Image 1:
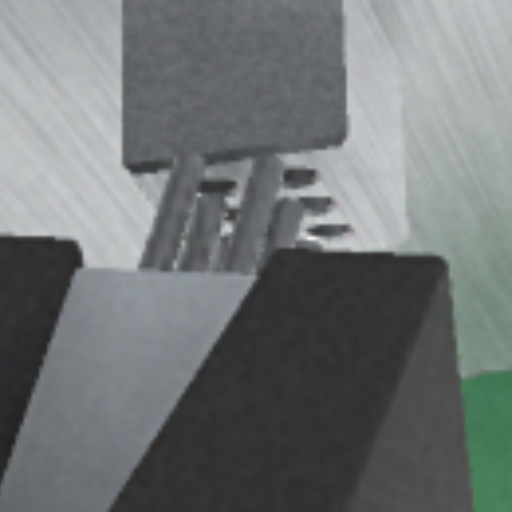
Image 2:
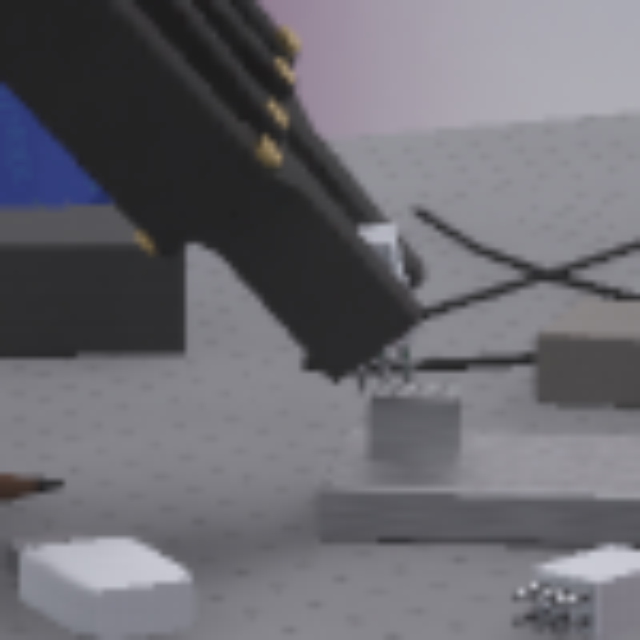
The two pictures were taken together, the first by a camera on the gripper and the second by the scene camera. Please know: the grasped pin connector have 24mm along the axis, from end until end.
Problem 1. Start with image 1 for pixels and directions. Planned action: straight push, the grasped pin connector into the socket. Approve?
Not yet. Tilt the grasped pin connector's rear end 15° right and 7° farther from the camera, pivoting on its tip. Turn it 2° clockwise, as seen from its rear end. Move the grasped pin connector 1 mm right and 4 mm farther from the camera. Then push it straight in.
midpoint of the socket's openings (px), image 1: (271, 212)
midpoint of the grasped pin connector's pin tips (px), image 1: (251, 203)
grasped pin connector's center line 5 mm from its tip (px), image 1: (221, 301)
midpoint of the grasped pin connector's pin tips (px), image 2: (386, 381)
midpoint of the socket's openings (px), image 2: (415, 391)
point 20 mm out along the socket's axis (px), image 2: (415, 261)
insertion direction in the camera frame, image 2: [0.01, 0.99, 0.15]
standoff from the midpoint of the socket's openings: 1 mm
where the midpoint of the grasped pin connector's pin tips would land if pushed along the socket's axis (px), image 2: (386, 390)
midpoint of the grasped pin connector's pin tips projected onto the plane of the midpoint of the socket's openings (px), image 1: (250, 175)
